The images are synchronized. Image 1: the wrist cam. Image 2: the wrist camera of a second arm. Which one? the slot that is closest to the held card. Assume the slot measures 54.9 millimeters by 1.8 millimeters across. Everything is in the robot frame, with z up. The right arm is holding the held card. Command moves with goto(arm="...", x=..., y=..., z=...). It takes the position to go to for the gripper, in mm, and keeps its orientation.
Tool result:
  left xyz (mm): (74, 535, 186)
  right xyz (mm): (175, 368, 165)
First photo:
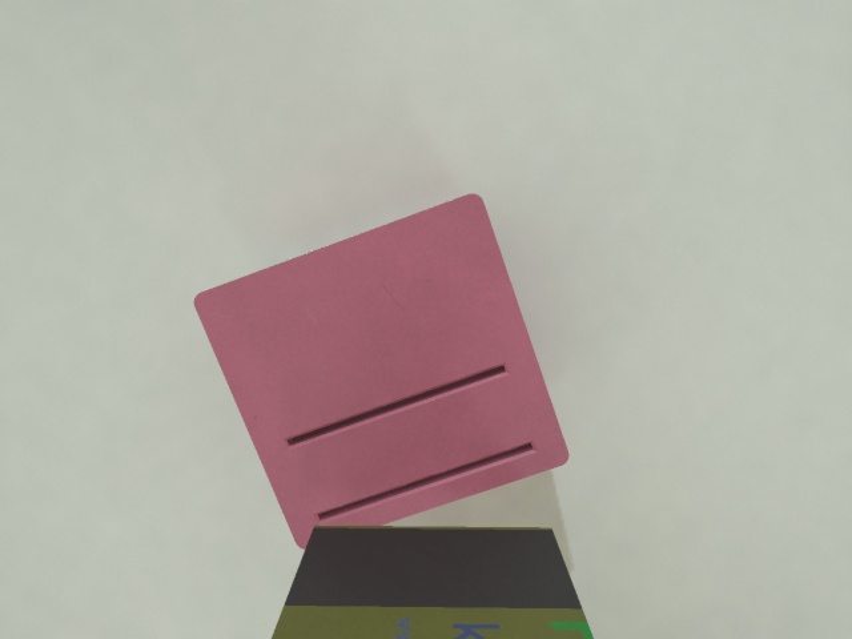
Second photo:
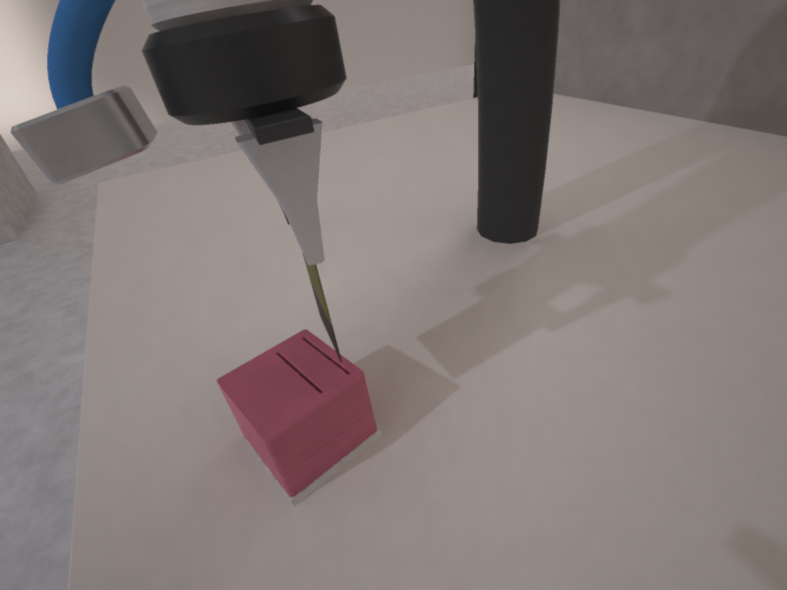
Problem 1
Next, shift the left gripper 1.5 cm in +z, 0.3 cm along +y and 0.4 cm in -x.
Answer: goto(arm="left", x=70, y=538, z=201)
